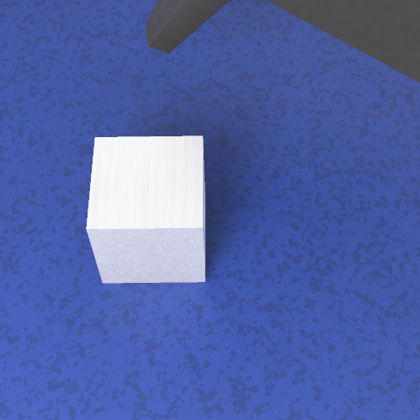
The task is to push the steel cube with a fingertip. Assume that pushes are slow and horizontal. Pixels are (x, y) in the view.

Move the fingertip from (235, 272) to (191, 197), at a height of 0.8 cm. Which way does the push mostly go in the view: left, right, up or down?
up

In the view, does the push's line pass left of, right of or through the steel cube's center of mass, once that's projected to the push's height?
Right of it

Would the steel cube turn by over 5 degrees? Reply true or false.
true
